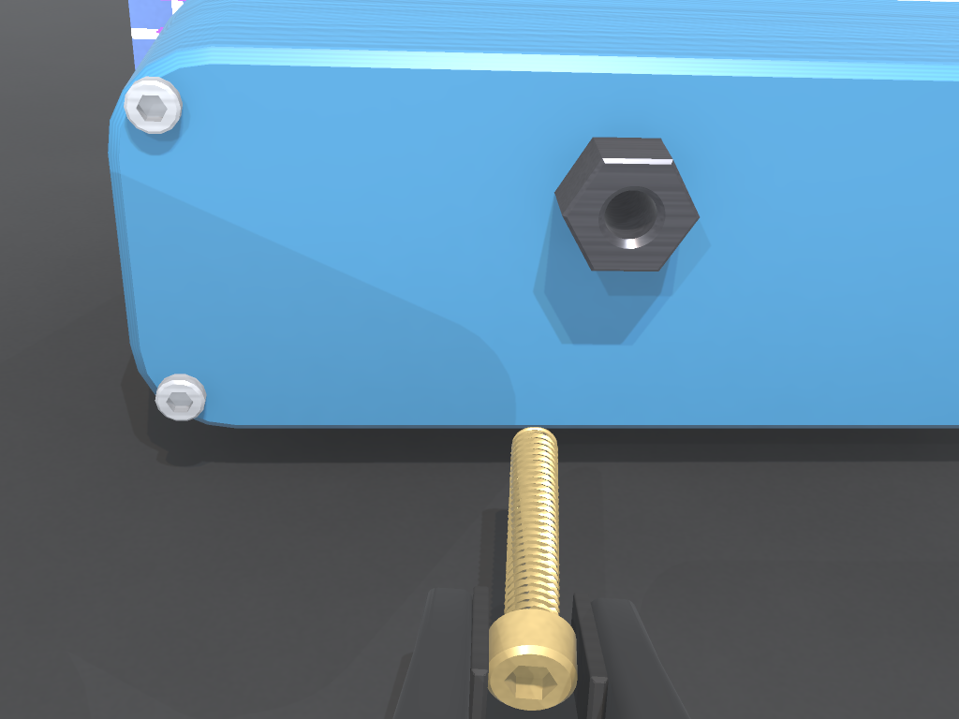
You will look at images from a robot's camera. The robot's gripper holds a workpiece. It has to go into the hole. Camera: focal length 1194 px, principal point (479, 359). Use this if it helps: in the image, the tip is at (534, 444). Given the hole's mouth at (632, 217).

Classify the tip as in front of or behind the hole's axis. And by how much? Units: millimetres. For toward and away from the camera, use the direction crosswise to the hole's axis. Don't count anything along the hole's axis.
Behind, 18.6 mm
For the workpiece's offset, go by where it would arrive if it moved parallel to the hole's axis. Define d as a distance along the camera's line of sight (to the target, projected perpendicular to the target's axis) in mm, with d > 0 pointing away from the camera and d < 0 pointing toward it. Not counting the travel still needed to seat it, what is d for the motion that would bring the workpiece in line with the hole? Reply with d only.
-18.6
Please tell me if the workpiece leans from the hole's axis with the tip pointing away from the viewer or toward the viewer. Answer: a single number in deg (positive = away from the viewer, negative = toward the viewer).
-1
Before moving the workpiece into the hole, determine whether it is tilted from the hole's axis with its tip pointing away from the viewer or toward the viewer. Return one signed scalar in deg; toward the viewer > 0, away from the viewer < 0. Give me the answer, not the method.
1
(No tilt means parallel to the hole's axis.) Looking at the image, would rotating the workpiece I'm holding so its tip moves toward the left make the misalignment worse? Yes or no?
No
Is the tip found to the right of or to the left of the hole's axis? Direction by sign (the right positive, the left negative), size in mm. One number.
-16.4
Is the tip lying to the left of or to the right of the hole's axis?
Left
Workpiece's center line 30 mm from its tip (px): (531, 656)
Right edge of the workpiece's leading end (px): (556, 439)
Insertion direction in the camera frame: [-0.07, -0.49, 0.87]
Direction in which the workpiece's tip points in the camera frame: [0.05, -0.54, 0.84]
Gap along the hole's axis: 7.3 mm
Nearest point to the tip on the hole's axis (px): (645, 246)
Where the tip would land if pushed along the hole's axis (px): (527, 408)
